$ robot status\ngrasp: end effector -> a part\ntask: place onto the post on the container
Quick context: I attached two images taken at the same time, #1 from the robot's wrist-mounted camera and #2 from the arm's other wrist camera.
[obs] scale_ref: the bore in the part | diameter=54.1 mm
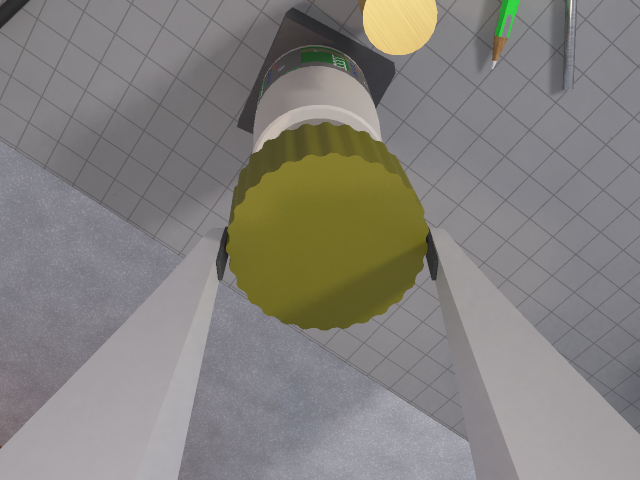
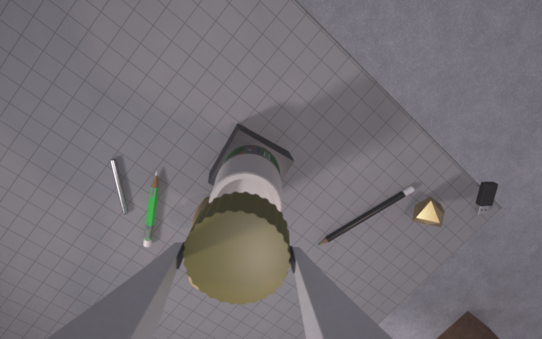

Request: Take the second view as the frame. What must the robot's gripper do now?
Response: Tilt the part's back end 2.0° right and 2.3° toward the camera, pivoting on its leading end. Move the part 4 mm toward the camera. Then slide it straight on.
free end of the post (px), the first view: [319, 172]
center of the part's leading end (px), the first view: [322, 208]
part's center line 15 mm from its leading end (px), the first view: [325, 230]
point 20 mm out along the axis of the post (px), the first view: [320, 195]
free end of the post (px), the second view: [245, 207]
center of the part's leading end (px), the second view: [241, 235]
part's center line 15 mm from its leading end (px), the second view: [238, 248]
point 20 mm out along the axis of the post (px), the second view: [243, 219]
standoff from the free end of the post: 36 mm
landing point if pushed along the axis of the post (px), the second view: [245, 212]
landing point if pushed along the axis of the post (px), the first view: [319, 164]
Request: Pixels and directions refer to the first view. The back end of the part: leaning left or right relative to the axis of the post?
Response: right
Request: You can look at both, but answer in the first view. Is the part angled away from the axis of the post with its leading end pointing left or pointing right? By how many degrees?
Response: 2.3° left
